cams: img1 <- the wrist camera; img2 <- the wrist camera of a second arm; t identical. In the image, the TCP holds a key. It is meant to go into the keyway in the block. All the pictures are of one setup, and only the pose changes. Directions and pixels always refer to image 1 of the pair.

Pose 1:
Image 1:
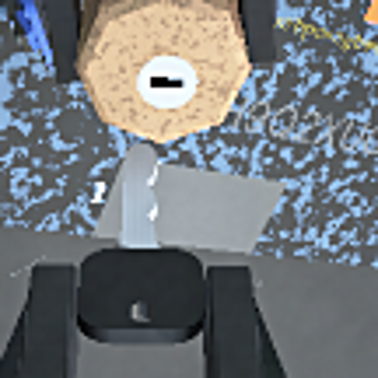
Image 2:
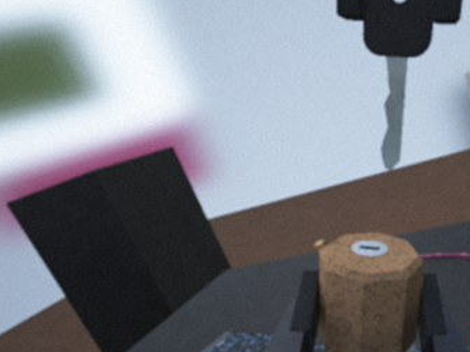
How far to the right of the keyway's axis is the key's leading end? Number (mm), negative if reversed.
-5.2
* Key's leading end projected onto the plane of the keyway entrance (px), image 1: [142, 72]
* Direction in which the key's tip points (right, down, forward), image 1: [-0.02, -0.59, 0.81]
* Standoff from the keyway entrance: 29.8 mm

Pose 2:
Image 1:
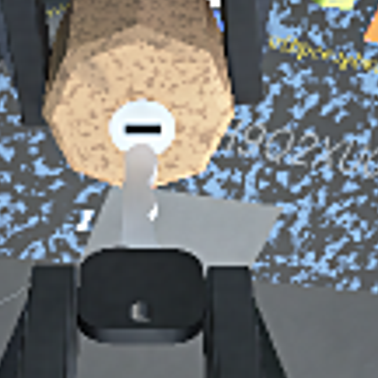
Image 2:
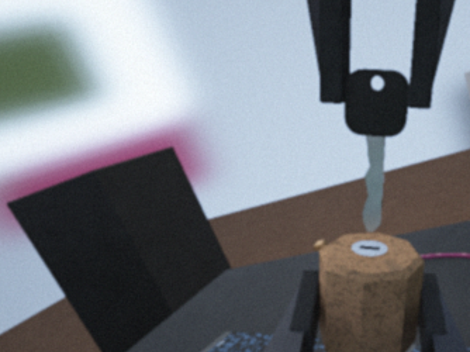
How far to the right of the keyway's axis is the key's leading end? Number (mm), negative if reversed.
0.0
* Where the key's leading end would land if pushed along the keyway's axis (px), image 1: [142, 128]
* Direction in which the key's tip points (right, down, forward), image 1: [-0.02, -0.59, 0.81]
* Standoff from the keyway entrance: 6.7 mm

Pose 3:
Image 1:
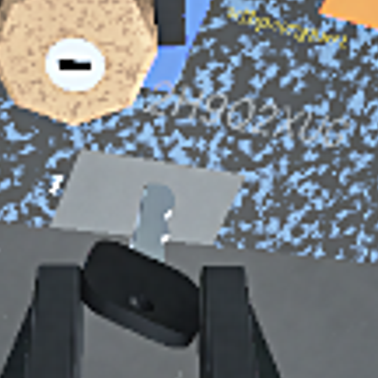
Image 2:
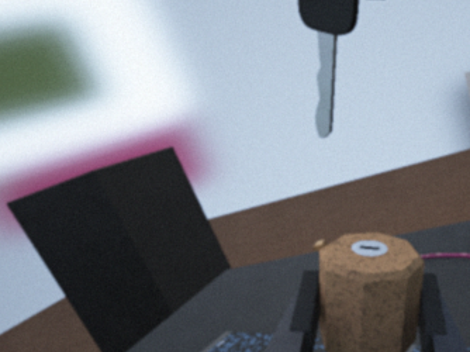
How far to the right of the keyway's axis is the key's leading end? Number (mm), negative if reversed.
19.2
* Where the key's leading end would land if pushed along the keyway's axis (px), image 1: [160, 96]
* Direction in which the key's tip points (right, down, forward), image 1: [0.07, -0.40, 0.91]
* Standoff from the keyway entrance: 36.6 mm

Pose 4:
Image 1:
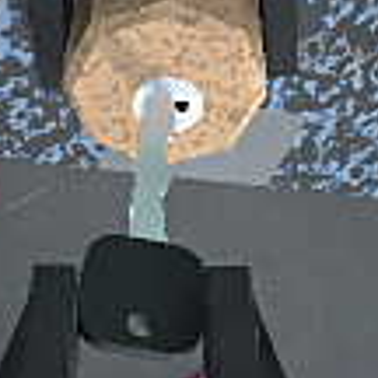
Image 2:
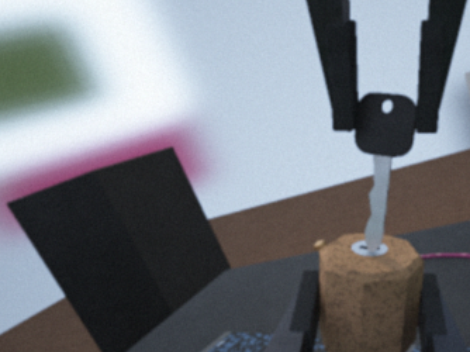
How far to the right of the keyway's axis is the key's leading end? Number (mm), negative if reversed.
-1.0
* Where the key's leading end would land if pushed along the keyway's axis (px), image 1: [163, 92]
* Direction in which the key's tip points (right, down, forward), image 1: [0.07, -0.81, 0.58]
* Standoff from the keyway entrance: 0.3 mm
